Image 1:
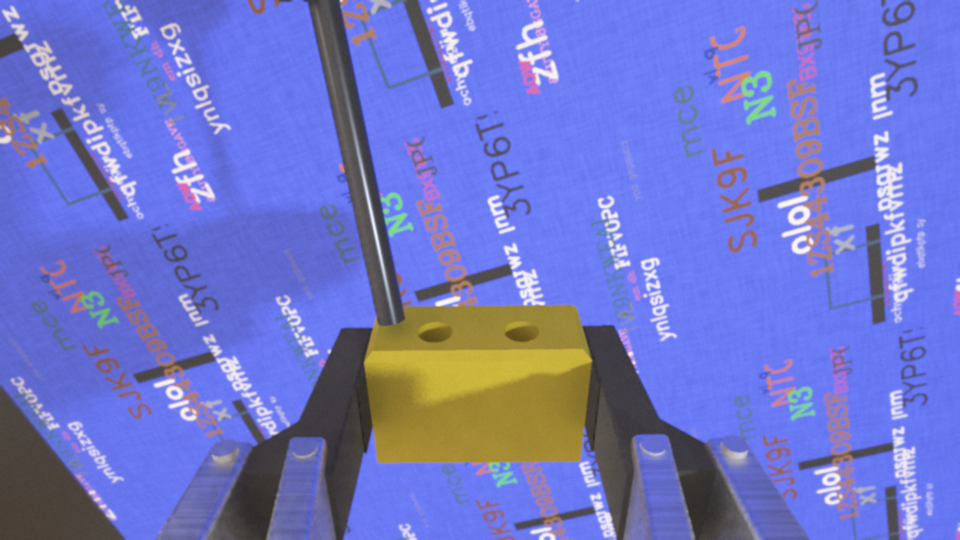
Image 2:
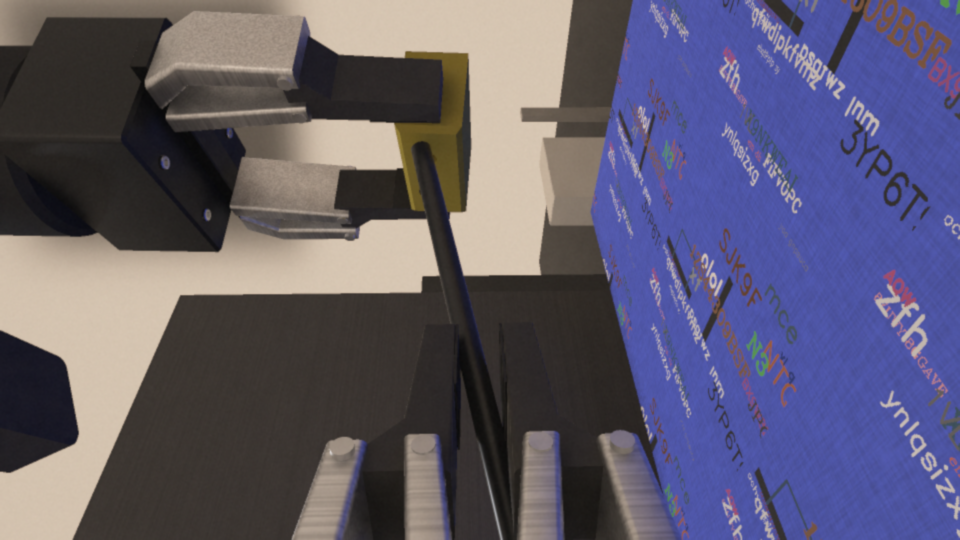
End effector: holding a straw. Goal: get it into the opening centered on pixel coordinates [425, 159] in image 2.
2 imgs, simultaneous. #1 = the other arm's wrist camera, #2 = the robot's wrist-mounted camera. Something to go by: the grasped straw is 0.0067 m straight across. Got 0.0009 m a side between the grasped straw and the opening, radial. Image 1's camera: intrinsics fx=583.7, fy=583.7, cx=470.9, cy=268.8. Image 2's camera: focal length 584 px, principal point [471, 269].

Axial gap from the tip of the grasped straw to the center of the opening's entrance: 3.5 mm
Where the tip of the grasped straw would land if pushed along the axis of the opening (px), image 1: [392, 332]

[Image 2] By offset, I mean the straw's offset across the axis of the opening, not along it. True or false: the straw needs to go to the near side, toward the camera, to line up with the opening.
False

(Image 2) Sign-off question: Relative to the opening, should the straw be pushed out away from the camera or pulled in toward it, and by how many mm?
Out away from the camera, 10.1 mm

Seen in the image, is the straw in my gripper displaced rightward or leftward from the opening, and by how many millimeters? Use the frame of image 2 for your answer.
Leftward, 1.8 mm

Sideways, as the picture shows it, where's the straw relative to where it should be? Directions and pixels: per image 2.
Too far left
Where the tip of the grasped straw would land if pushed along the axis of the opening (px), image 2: [422, 140]
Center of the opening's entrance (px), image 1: [435, 332]
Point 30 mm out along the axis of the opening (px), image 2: [416, 232]
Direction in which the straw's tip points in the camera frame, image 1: [0.17, 0.96, 0.23]
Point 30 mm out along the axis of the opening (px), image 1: [429, 219]

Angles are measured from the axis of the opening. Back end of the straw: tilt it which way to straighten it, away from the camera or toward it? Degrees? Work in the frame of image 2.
Away from the camera, 12.0°

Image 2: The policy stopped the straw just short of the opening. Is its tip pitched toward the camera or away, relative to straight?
Its tip is pitched away from the camera.
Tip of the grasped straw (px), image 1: [391, 320]
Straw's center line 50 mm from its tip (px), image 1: [346, 108]
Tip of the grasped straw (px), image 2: [420, 148]
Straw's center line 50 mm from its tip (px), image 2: [449, 266]
